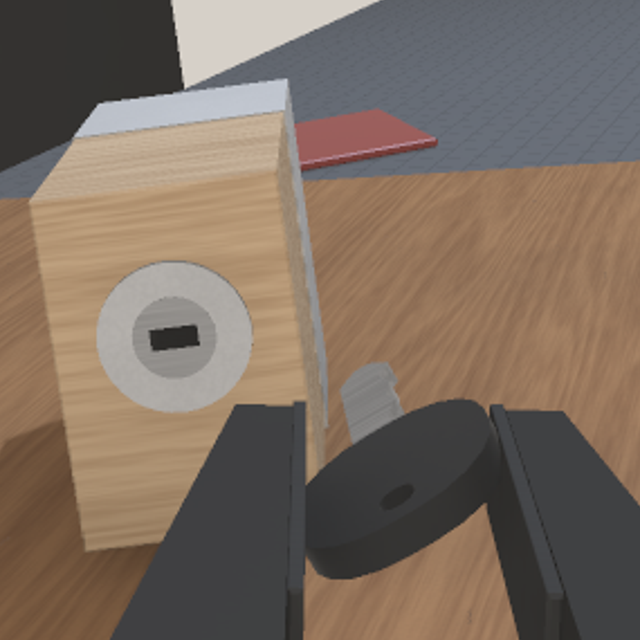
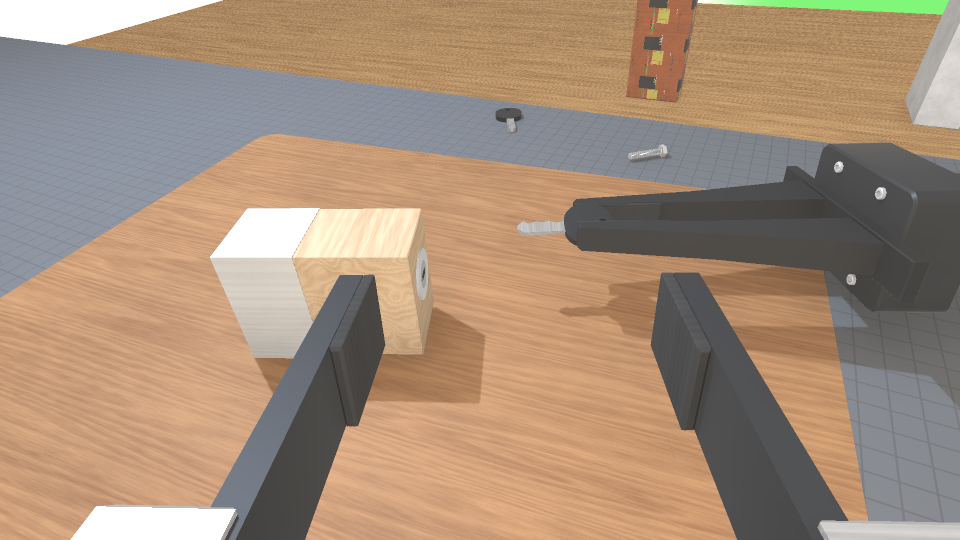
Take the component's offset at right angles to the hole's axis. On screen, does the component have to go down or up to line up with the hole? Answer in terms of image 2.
Down
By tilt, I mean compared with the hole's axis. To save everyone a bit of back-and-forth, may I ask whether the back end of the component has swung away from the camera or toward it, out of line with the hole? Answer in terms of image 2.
Away
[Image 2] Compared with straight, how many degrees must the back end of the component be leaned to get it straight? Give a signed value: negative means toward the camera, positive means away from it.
-2.7°
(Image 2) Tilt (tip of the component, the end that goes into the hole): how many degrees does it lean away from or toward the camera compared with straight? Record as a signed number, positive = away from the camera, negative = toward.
-2.7°
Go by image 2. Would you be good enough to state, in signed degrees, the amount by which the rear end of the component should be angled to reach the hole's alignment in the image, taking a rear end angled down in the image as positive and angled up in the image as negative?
+2.6°
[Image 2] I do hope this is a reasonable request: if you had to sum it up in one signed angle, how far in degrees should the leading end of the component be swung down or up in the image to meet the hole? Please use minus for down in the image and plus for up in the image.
+2.6°
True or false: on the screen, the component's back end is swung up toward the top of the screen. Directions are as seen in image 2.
True
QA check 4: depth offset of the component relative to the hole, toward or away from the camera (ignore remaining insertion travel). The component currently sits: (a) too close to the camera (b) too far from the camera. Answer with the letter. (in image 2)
b
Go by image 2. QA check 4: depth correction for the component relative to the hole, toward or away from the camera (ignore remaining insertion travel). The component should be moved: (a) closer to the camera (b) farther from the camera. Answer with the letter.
a
